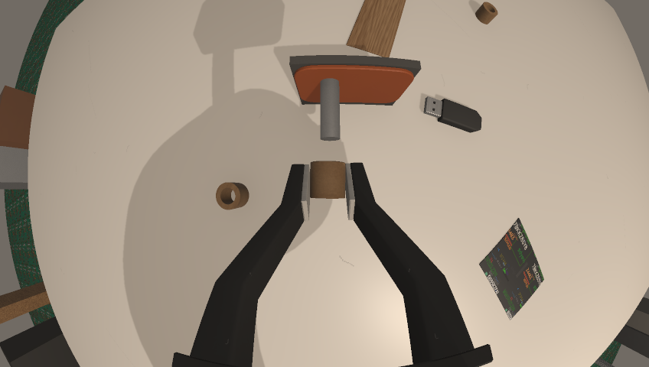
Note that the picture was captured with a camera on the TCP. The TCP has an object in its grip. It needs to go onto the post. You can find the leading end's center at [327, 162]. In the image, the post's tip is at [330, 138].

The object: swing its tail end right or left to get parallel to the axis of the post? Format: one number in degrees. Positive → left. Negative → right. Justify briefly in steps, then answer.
Leading end at [327, 162]
10 mm back along its center line: [327, 183]
If it were straight, that would be at [328, 183]
The difference has a component of 0.5 px left
At about 2.1 px/mm, that's 0.5 / 2.1 = 0.2 mm
Its tail end leans asin(0.2 / 10) = 1° that way, so its leading end points right
Final answer: -1

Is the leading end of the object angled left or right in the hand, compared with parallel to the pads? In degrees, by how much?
2° right
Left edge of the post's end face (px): [320, 139]
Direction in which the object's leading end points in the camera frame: [0.02, -1.00, 0.00]
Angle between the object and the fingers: 47°
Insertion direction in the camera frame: [-0.01, -1.00, 0.00]
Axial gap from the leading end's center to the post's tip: 11.5 mm
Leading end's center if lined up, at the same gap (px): [330, 162]
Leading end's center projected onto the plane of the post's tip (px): [327, 139]
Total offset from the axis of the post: 1.2 mm
